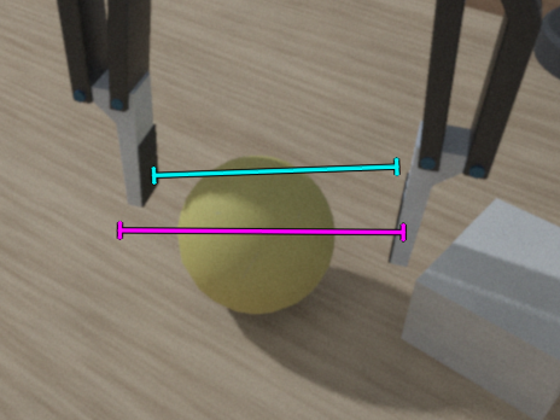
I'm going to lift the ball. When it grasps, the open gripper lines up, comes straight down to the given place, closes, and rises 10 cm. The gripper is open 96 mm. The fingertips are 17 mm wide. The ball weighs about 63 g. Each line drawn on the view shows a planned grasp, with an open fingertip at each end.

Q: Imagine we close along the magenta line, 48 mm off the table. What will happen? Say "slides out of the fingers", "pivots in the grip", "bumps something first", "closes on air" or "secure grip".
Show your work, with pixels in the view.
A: Open fingertips: (120, 230) and (403, 232)
Way in: clear.
The fingers overlap it by 9 mm from their tips.
They meet a corner or a slope.
That's too steep for friction to hold.
Answer: slides out of the fingers
